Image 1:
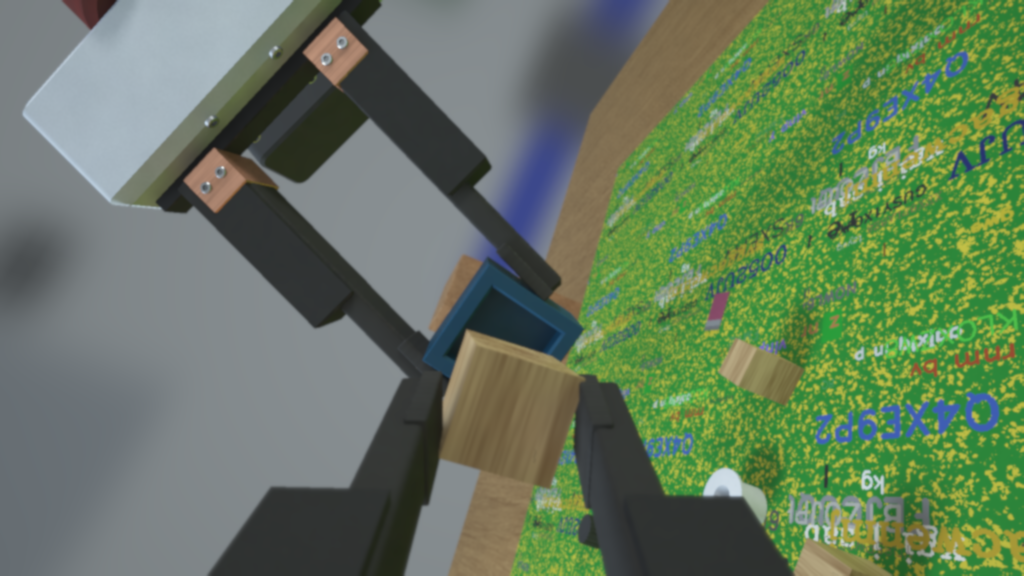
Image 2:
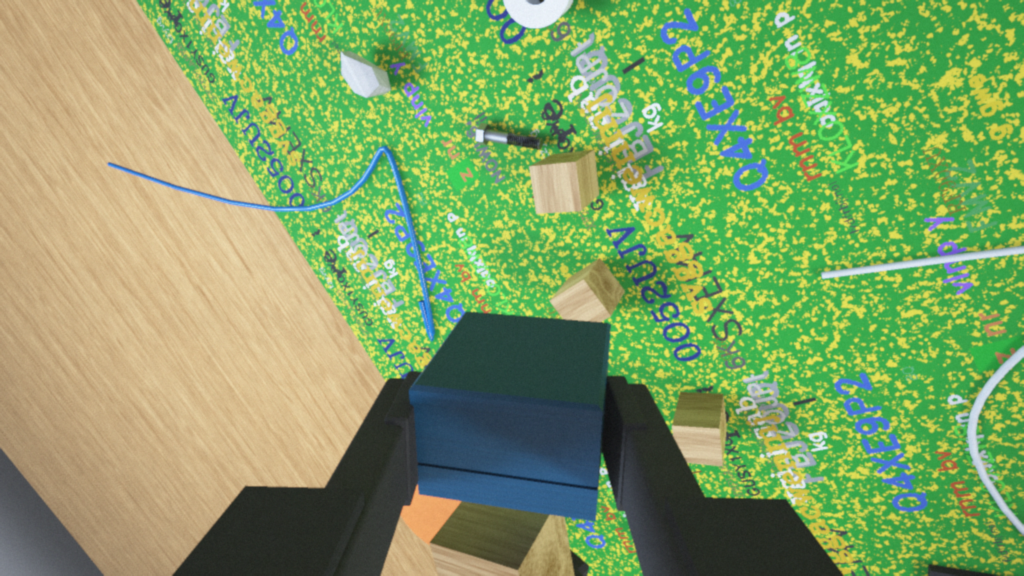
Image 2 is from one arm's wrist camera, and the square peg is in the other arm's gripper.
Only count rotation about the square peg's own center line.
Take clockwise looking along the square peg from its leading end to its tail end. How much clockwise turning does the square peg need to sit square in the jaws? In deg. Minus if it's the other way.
17
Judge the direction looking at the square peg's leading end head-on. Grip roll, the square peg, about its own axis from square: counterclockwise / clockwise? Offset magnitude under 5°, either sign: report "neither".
counterclockwise
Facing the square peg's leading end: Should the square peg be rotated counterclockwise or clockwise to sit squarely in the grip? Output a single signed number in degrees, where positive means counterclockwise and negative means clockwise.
-17
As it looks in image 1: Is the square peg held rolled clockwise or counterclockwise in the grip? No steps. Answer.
clockwise
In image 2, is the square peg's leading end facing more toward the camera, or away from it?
toward
